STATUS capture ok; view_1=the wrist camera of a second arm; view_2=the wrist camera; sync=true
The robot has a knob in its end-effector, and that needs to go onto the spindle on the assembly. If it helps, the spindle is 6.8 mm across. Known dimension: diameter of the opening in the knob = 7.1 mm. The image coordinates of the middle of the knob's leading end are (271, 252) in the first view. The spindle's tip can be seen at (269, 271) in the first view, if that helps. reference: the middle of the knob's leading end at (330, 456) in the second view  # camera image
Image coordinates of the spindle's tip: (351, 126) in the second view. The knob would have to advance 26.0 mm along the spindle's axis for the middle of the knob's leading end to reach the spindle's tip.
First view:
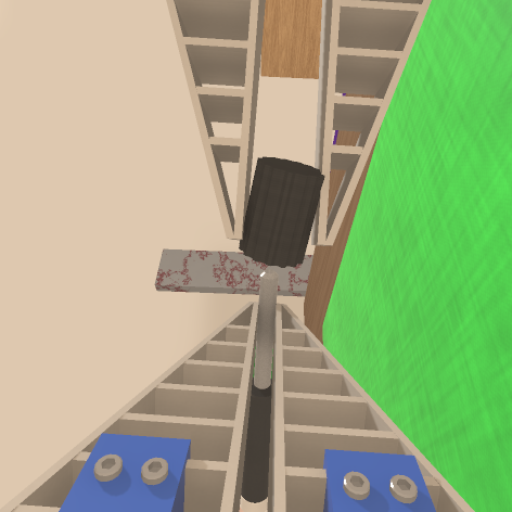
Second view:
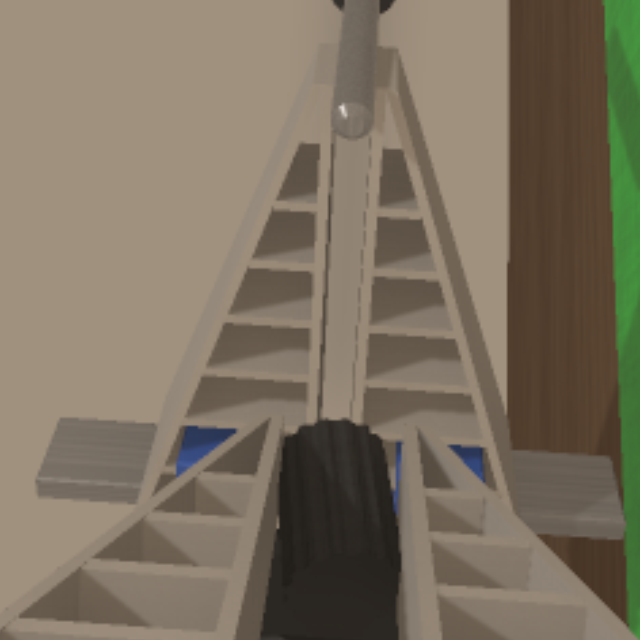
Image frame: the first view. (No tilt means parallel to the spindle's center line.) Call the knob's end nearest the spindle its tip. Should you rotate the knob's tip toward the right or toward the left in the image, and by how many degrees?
Toward the right, 9°

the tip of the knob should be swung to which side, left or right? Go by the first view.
right

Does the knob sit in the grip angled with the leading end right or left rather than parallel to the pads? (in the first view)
left

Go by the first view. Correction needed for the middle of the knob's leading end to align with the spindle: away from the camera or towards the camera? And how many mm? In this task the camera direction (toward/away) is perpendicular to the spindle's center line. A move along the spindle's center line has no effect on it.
away, 44.2 mm

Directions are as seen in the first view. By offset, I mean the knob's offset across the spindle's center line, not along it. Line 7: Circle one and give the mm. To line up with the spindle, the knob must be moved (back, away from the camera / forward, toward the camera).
Back, away from the camera, 44.2 mm
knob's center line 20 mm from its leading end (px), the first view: (288, 178)
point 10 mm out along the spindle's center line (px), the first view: (271, 246)
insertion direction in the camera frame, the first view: [-0.06, 0.97, 0.23]
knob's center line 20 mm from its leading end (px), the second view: (343, 571)
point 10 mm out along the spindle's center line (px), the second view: (348, 163)
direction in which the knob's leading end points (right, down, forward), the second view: [-0.10, -0.52, 0.85]
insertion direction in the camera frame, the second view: [0.05, -0.52, 0.85]
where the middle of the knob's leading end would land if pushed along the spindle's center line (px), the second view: (339, 338)
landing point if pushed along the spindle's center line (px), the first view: (265, 341)
